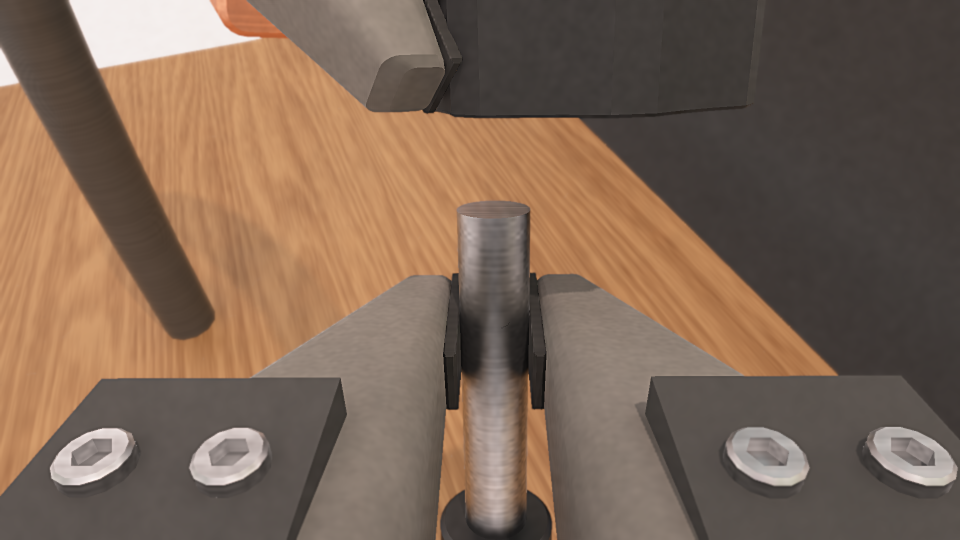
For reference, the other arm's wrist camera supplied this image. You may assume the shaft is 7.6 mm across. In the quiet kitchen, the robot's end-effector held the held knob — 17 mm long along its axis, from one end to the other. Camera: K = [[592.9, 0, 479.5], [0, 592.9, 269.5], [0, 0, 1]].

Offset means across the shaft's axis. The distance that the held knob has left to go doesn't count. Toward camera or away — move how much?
8 mm toward the camera.

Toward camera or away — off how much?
8 mm away from the camera.

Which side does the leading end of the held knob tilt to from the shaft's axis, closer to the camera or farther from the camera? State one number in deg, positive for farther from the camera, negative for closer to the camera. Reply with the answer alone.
-1

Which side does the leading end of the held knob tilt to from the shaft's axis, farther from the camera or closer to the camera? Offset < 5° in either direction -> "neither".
neither

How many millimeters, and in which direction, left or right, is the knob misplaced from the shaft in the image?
9 mm, right

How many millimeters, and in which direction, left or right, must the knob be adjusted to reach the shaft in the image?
9 mm, left

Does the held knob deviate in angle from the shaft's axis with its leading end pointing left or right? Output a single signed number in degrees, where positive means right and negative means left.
1
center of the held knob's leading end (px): (581, 106)
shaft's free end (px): (493, 208)
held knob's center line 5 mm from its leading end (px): (582, 56)
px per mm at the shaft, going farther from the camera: 2.5
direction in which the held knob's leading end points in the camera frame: [0.03, 0.95, 0.32]

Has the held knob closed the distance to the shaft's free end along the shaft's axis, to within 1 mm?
no
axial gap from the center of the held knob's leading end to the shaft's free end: 10 mm
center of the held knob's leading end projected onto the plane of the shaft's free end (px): (577, 193)
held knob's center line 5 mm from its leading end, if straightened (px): (583, 56)
